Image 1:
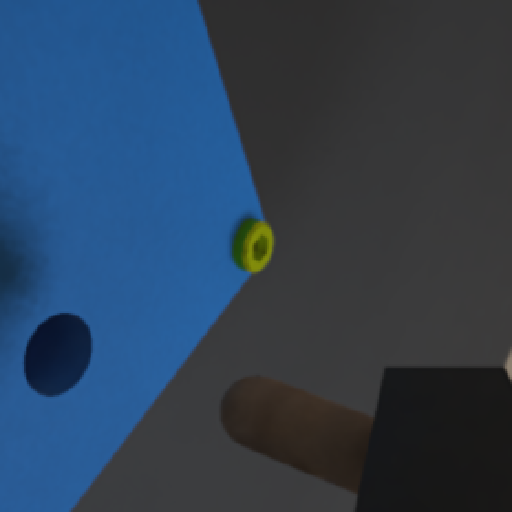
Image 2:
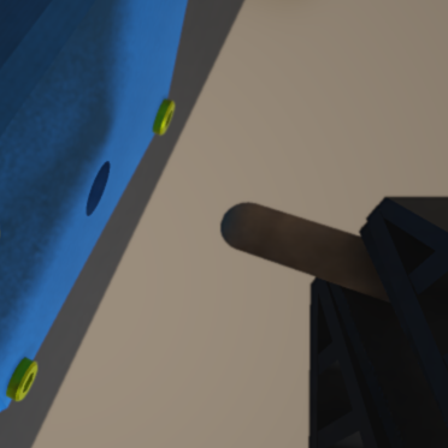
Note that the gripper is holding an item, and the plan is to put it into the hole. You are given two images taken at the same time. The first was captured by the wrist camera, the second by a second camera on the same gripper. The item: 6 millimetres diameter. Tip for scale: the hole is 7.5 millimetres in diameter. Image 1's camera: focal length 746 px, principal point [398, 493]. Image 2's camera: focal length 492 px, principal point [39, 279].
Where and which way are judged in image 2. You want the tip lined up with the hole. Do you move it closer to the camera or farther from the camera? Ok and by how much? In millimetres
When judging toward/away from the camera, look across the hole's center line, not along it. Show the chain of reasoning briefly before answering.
Image 2: tip at [222, 218], hole at [98, 188]
Image 1: tip at [227, 400], hole at [59, 355]
Let g be the gap along the axis, d the offset away from image 2's camera, and s the offset downward in image 2
s ≈ -1.7 mm
In image 2 it looks 15.7 mm out along the axis: 0.97 g + 0.23 d = 15.7
In image 1 it looks 12.6 mm out along the axis: 0.75 g + 0.64 d + 0.16 s = 12.6
Solving: g = 15.8 mm, d = 1.6 mm
So: closer, 1.6 mm
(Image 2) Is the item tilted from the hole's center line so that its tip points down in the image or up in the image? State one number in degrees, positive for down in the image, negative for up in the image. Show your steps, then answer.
Tip at [222, 218]
10 mm back along its center line: [306, 246]
If it were straight, that would be at [304, 248]
The difference has a component of 2.1 px up in the image
At about 8.71 px/mm, that's 2.1 / 8.71 = 0.2 mm
Its back end leans asin(0.2 / 10) = 1° that way, so its tip points down in the image
So: 1
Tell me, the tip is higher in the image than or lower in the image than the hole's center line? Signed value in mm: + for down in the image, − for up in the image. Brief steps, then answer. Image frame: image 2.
Tip at [222, 218], hole at [98, 188]
Gap along the axis ≈ 15.7 mm
Pushed straight in, it lands at [105, 177]
Its miss has a component of 13.6 px up in the image
Scale that way ≈ 7.8 px/mm
Offset = 13.6 / 7.8 = 1.7 mm
So: -1.7
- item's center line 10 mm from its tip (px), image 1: [333, 442]
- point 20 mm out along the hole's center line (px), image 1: [254, 440]
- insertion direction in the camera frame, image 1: [-0.88, -0.38, 0.27]
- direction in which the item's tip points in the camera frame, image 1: [-0.89, -0.36, 0.28]
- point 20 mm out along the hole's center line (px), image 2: [251, 245]
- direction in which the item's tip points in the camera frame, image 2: [-0.89, -0.36, 0.28]
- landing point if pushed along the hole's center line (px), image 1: [79, 337]
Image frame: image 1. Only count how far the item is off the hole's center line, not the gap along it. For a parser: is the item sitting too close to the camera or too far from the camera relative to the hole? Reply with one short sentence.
It is too far from the camera.
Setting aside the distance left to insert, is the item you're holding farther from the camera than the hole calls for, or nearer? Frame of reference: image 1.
Farther
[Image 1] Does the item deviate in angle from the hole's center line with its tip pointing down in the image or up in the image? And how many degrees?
down, 1°
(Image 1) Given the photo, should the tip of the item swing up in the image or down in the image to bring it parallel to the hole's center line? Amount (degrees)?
up, 1°
